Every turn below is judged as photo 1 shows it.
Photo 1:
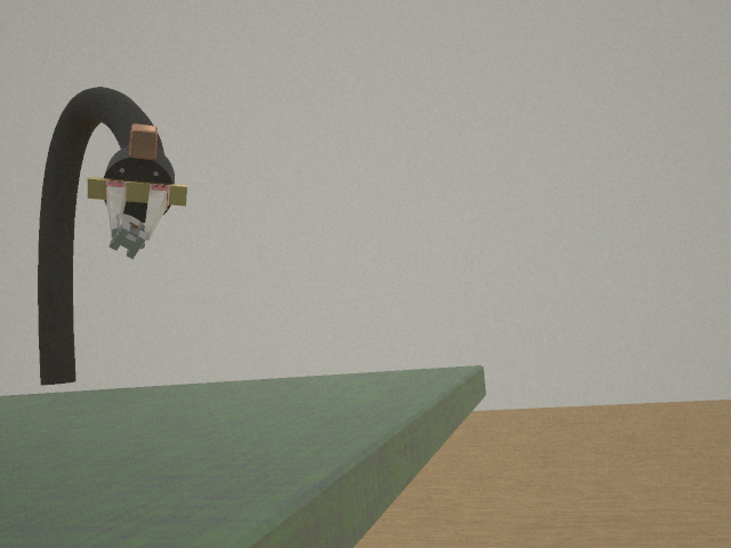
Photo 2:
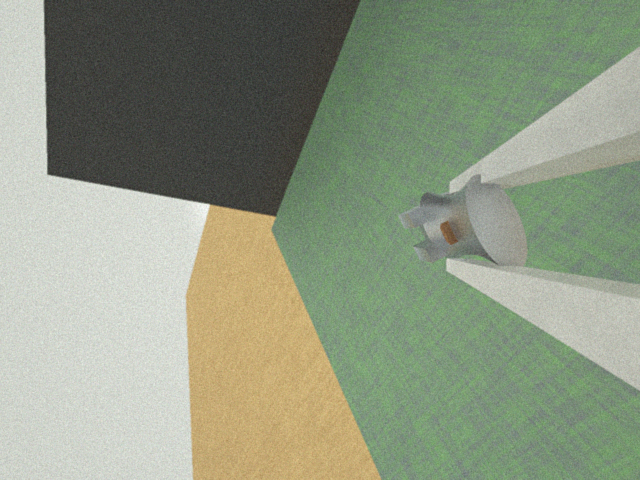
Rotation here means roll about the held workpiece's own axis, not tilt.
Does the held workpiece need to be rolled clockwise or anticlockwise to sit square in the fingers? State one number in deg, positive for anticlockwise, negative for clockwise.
28

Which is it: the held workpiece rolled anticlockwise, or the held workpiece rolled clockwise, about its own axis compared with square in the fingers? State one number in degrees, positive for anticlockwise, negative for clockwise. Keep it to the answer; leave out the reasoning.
-28
